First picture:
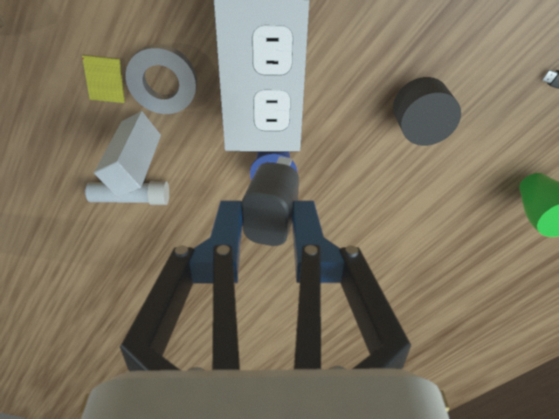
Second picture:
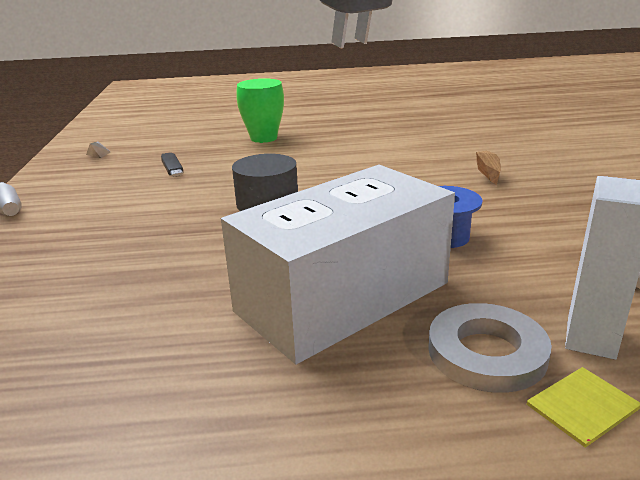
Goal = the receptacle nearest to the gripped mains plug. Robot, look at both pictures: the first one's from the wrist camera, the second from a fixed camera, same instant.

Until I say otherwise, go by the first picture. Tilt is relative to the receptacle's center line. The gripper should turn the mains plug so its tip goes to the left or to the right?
So the tip goes to the left.
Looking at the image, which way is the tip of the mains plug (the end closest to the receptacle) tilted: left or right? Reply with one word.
right
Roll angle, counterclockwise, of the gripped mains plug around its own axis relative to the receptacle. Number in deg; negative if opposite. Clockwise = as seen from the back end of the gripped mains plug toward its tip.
0
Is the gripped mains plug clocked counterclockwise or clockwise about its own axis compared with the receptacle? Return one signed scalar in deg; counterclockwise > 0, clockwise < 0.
0
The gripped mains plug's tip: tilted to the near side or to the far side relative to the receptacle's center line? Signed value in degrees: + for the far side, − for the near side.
1
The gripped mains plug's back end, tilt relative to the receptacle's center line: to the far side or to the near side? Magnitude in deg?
1 degree to the near side
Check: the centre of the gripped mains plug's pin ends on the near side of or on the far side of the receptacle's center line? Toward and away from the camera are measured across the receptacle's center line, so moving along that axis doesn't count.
near side
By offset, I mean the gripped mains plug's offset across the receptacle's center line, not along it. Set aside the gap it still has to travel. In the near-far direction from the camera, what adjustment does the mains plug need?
Move it farther from the camera.
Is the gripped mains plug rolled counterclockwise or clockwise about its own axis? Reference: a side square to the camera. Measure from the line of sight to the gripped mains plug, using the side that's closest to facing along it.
counterclockwise
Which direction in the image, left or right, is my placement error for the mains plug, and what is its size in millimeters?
Right, 6 mm
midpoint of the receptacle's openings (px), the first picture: [271, 111]
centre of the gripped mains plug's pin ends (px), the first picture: [285, 168]
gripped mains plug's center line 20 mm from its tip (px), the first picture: [275, 192]
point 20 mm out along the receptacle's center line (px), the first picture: [272, 127]
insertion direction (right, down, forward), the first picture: [-0.02, -0.64, 0.76]
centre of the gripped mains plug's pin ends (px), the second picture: [349, 43]
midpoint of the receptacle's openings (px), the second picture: [361, 190]
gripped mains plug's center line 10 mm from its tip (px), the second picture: [352, 19]
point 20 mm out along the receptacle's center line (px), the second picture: [361, 149]
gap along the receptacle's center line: 65 mm
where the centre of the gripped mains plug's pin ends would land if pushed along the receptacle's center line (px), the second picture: [350, 187]
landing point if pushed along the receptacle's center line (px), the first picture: [282, 109]
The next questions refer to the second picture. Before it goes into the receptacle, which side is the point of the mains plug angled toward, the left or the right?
It's angled toward the left.
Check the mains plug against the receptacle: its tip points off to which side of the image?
Left
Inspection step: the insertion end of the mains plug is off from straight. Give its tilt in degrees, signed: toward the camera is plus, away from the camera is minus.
-11°
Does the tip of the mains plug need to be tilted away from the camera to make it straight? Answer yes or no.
no
